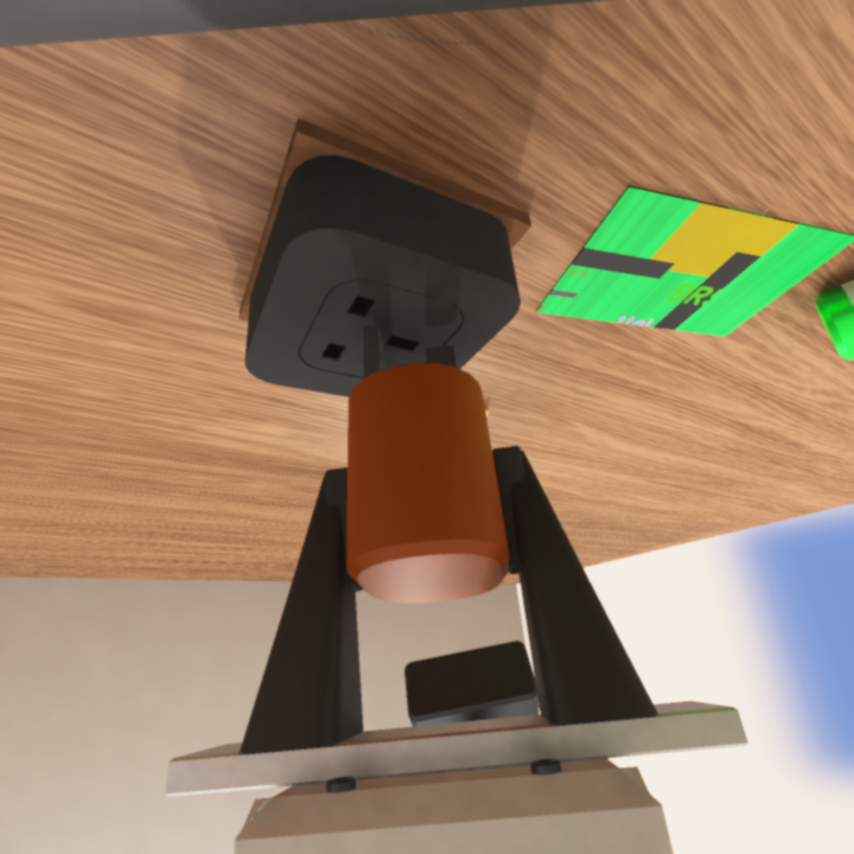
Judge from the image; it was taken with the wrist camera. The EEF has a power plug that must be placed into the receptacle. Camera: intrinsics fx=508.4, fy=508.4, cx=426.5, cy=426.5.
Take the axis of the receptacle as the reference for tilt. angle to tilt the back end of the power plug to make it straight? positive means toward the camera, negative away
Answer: -7°
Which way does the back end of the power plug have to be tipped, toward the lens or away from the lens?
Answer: Away from the lens
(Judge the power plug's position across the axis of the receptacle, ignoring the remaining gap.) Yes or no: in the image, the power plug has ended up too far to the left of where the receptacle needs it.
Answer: No
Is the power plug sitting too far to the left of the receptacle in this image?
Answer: No
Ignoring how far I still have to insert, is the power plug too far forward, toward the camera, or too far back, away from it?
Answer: It's too far back.
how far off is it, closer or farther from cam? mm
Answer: farther, 2.4 mm
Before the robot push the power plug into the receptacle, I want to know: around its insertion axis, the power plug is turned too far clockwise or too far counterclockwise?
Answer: Too far counterclockwise
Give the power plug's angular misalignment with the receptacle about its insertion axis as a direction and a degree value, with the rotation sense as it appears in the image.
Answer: anticlockwise 35 deg
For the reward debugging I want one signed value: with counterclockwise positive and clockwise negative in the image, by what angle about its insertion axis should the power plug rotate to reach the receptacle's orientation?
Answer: -35°
